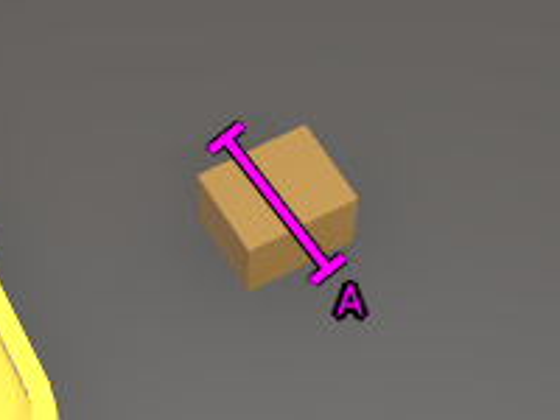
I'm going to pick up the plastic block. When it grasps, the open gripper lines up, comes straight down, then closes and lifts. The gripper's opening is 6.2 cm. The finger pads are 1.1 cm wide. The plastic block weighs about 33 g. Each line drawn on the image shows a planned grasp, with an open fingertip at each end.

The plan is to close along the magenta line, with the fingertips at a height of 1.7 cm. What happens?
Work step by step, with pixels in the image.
Open fingertips: [225, 138] and [327, 269]
Way in: clear.
The fingers overlap it by 0.9 cm from their tips.
Width at the pads: 3.3 cm
Once gripped, the pads press on it head-on.
Weight: about 33 g
Center of mass: [276, 208], 0.0 cm horizontally from the middle of where it's gripped
The pads can hold that.
Answer: It's held firmly, and lifts cleanly.
